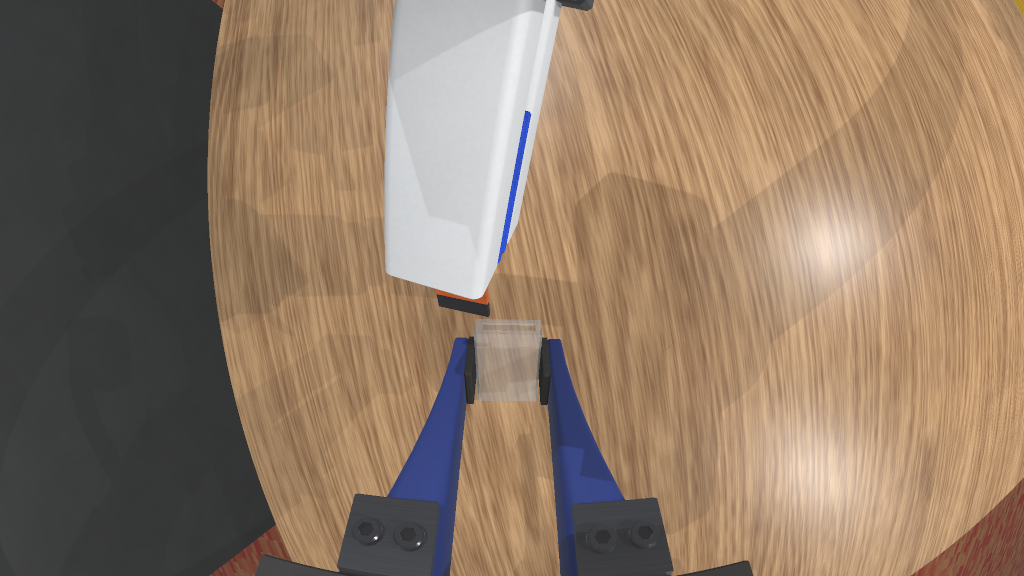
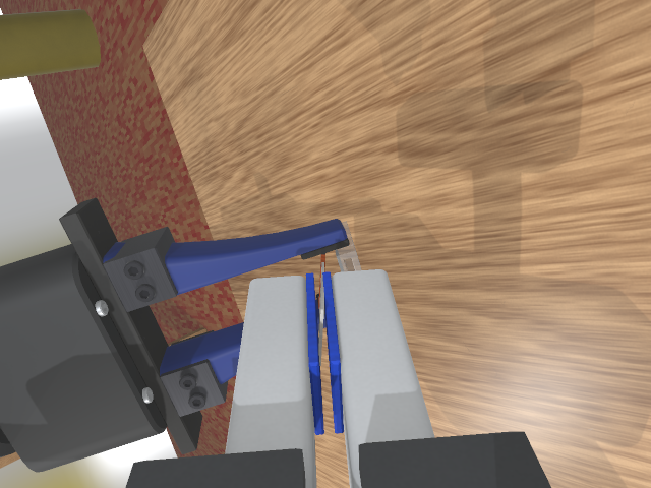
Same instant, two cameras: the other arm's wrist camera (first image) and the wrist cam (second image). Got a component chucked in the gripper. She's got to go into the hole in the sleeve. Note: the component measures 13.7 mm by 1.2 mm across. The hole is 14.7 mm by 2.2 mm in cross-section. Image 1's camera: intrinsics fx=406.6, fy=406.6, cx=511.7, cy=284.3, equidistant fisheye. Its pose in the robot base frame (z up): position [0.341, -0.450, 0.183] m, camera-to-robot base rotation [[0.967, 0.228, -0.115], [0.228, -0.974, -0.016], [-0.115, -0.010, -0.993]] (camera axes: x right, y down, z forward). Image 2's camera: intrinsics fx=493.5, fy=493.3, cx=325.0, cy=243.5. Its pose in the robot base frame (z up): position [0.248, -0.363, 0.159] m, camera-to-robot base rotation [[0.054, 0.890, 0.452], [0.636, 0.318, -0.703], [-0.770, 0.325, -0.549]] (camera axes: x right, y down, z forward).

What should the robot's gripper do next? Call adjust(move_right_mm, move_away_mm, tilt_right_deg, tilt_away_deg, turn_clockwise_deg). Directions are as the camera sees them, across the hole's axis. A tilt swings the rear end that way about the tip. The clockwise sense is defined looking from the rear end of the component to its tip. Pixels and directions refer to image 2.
adjust(9.0, 10.2, 3, 3, -19)
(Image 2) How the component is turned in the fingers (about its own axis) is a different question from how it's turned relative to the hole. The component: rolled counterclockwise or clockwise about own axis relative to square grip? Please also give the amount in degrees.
Clockwise, 6 degrees
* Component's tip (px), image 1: (464, 310)
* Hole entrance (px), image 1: (508, 326)
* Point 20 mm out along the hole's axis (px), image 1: (509, 267)
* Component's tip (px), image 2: (322, 272)
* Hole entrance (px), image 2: (354, 279)
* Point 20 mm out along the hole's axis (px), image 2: (361, 309)
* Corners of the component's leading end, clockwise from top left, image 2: (321, 249), (325, 249), (323, 293), (319, 293)
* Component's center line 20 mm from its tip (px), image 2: (321, 301)
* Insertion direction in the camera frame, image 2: [-0.06, -0.35, 0.93]
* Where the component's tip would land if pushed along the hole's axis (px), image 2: (320, 256)
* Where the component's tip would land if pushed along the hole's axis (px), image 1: (466, 345)
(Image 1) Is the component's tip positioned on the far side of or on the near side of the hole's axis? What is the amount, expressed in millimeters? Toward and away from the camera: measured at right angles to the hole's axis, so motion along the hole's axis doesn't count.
Near side, 7.1 mm
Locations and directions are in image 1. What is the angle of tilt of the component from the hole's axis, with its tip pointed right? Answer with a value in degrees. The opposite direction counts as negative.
3
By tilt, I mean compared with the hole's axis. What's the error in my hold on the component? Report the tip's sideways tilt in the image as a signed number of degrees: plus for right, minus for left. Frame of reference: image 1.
3°
